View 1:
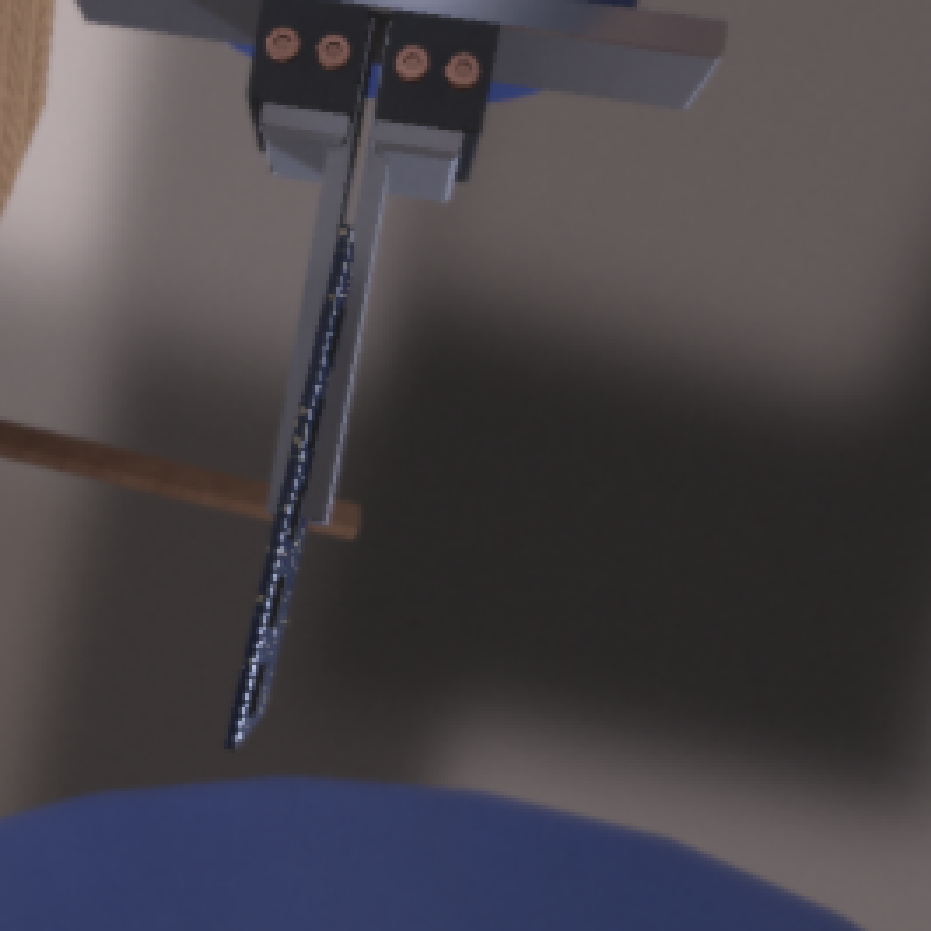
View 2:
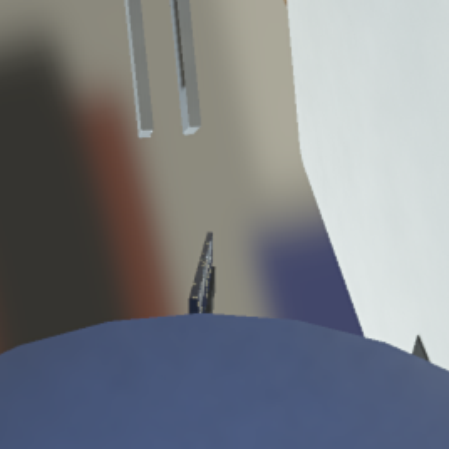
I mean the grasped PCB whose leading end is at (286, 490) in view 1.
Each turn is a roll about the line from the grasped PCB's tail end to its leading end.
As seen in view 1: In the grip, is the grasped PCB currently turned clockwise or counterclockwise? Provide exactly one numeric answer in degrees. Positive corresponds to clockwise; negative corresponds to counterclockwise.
3
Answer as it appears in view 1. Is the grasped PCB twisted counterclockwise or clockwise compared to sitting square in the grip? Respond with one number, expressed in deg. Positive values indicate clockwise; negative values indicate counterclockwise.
3
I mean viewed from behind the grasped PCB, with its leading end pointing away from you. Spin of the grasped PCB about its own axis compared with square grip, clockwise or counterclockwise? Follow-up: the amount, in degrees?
Counterclockwise, 3 deg
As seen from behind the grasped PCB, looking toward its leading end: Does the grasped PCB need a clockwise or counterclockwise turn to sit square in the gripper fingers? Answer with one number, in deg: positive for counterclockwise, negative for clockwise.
-3
